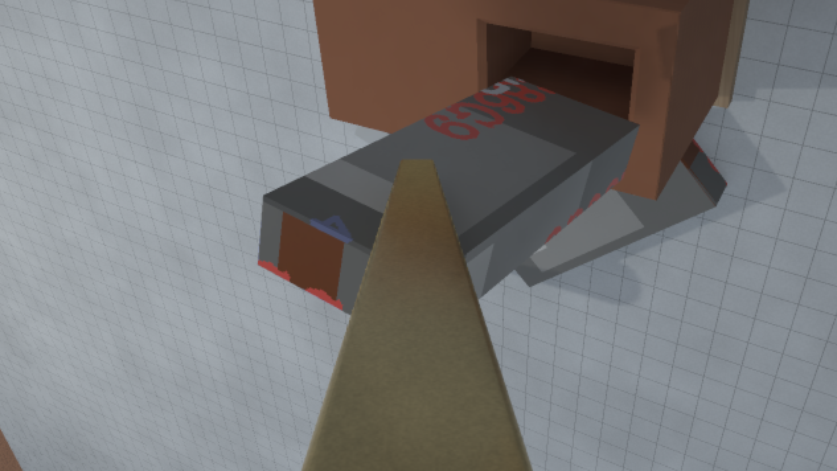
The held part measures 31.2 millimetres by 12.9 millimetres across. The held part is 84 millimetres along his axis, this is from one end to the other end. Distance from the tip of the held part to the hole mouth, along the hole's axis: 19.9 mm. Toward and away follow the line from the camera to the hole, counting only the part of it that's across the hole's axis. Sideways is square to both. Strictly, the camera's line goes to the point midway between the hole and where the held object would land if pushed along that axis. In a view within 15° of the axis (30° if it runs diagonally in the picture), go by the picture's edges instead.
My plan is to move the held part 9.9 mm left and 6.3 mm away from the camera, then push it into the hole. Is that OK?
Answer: No. Tilt the held part's rear end 10° right and 10° away from the camera, pivoting on its leading end. Roll it 7° counterclockwise, as seen from its rear end. Then make that move, and slide it straight in.

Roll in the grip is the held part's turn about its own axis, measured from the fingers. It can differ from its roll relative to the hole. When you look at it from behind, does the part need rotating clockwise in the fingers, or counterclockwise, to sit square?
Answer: counterclockwise

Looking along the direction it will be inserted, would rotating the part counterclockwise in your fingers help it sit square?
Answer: Yes
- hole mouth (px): (553, 76)
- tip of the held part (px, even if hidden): (567, 125)
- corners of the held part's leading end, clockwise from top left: (514, 78), (637, 125), (622, 174), (503, 126)
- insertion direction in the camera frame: [0.49, -0.57, 0.65]
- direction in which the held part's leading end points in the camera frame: [0.54, -0.37, 0.76]
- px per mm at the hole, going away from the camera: 3.5
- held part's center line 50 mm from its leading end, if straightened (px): (463, 256)
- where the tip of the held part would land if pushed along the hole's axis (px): (600, 85)
